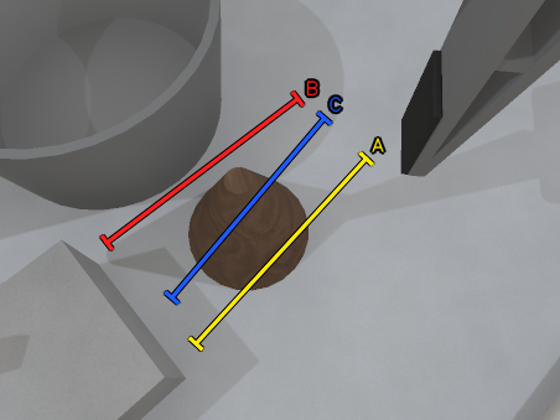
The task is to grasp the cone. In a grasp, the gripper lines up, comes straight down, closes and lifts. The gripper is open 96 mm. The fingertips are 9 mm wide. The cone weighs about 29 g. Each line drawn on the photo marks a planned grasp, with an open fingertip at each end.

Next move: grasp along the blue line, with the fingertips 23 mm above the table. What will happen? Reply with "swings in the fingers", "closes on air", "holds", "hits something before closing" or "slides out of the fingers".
holds
